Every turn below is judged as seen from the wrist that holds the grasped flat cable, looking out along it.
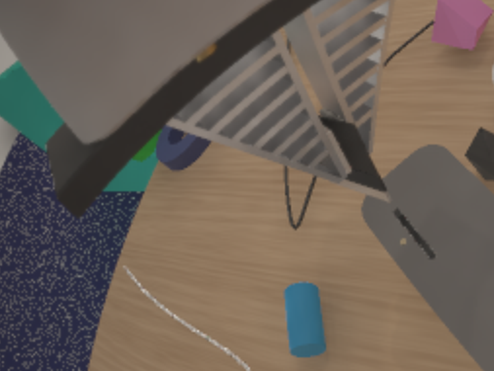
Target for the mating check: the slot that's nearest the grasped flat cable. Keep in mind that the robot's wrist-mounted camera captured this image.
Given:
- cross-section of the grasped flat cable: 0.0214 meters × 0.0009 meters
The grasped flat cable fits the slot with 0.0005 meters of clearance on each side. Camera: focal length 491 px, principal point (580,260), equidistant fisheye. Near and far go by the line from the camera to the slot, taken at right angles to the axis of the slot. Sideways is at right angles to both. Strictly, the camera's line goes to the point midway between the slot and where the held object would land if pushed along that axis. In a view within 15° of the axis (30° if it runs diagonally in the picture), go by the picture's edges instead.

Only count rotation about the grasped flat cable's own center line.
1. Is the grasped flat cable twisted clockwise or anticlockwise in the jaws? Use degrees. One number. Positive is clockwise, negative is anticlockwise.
-13
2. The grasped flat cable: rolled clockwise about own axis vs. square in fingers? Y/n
no
